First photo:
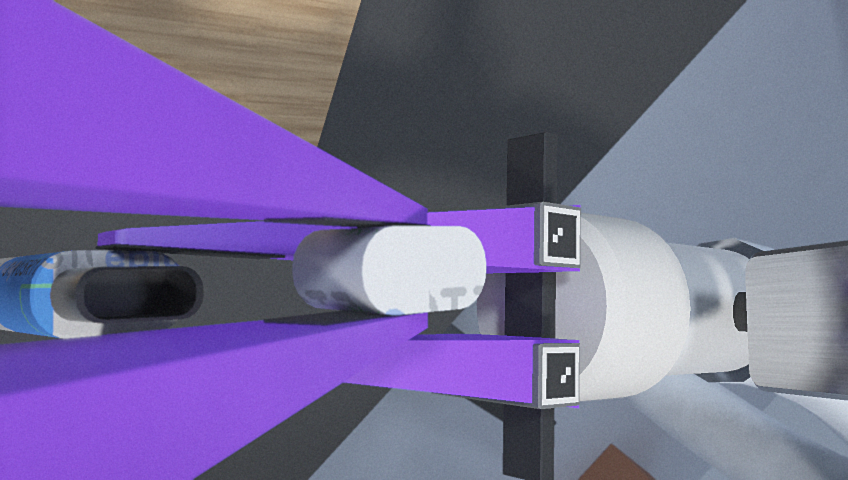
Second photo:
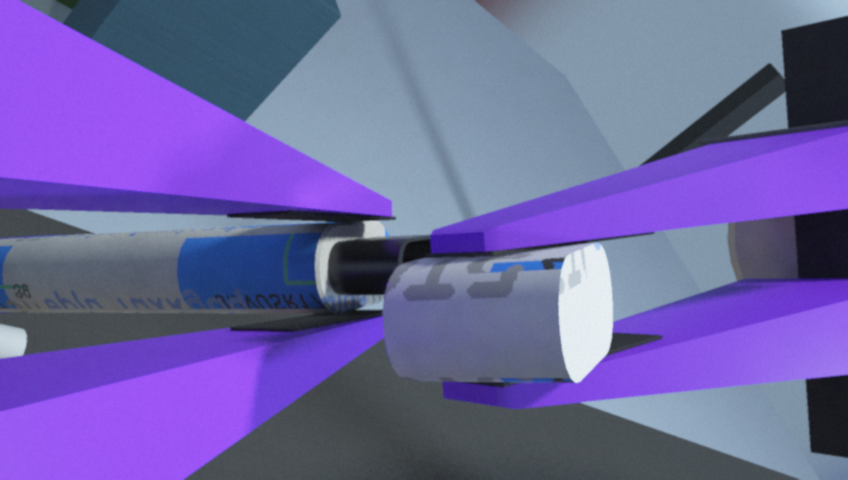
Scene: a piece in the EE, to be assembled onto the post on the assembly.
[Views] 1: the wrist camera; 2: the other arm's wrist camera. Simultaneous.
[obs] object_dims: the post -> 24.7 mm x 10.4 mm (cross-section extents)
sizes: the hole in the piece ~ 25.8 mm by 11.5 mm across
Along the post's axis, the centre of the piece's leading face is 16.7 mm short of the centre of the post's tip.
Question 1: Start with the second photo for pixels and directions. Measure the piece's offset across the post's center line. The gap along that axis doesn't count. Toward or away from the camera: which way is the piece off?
Toward the camera
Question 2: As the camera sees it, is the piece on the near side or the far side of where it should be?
the near side
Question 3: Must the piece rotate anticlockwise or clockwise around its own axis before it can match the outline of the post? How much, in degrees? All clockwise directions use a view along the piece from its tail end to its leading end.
1.4° clockwise
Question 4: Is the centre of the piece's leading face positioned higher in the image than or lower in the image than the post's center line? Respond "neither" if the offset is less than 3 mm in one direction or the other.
Lower
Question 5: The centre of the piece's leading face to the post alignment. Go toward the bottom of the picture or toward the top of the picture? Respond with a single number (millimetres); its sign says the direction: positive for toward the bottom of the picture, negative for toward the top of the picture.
-8.0
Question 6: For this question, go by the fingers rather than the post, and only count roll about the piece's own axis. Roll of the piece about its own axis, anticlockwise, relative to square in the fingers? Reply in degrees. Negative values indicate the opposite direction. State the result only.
1.4
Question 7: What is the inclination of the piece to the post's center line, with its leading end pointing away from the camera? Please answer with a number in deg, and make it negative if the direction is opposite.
0.2
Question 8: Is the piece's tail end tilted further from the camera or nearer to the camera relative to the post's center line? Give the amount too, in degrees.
0.2° nearer
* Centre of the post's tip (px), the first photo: (142, 293)
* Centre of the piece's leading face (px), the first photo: (354, 267)
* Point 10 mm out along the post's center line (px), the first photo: (164, 293)
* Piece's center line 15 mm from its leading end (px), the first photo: (401, 268)
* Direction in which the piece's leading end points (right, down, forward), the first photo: [-0.65, 0.01, 0.76]
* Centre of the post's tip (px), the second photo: (426, 263)
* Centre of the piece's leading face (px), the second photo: (430, 312)
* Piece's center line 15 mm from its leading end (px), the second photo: (532, 309)
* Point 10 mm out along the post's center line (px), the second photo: (475, 262)
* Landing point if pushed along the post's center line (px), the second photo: (327, 312)
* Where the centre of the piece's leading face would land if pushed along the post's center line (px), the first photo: (309, 269)
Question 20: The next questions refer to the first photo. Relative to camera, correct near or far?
Near
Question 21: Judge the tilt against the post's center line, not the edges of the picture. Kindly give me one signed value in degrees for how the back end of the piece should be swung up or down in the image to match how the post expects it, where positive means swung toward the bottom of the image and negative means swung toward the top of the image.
-1.8°
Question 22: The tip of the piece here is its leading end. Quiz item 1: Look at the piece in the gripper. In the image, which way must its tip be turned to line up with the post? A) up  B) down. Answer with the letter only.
B
